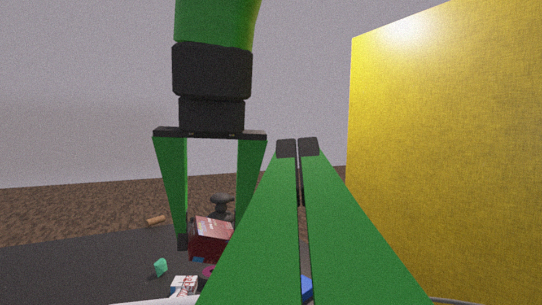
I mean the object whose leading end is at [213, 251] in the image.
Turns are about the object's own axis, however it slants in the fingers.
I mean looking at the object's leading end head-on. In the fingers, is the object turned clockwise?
Yes
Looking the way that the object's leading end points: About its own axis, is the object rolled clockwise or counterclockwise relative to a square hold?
Counterclockwise
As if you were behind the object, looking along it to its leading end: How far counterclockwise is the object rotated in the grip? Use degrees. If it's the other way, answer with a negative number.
19
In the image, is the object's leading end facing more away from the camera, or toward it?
Toward
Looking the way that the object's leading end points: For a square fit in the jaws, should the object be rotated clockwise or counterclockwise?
Clockwise
